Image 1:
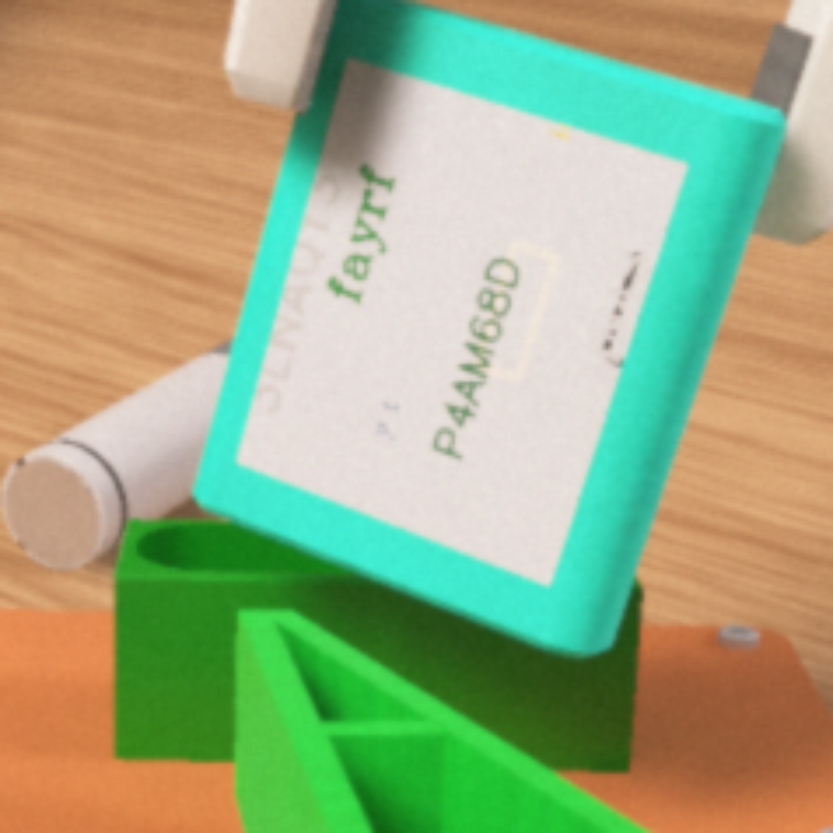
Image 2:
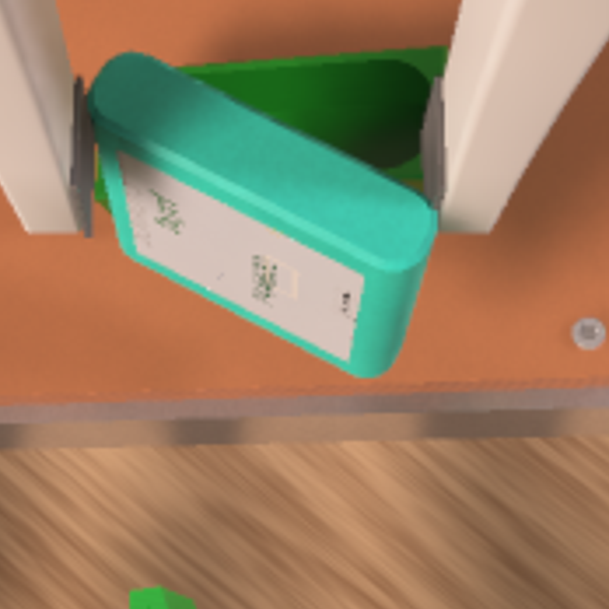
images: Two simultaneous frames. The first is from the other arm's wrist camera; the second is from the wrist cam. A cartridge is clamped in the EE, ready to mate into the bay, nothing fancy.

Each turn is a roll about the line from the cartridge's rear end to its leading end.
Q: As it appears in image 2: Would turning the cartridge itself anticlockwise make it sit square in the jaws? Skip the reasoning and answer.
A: yes
